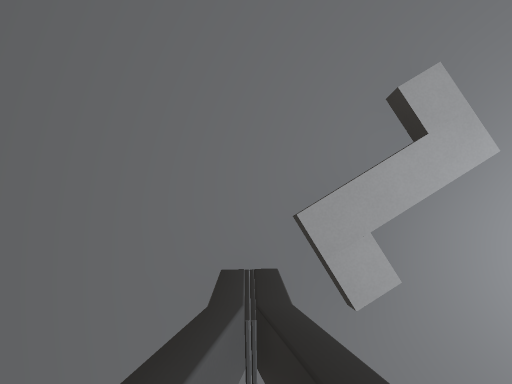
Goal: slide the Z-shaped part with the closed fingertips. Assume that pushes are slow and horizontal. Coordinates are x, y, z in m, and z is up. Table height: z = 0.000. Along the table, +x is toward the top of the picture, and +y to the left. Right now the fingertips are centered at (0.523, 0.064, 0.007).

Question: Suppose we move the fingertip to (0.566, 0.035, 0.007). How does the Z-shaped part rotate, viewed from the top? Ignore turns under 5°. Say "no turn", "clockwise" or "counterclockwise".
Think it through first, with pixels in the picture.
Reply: The push goes from (249, 296) to (333, 170).
In the picture, it goes mostly up.
The center of mass is at (393, 184).
The push's line passes left of the center of mass.
Pushing up, left of the center of mass, turns it clockwise.
Answer: clockwise
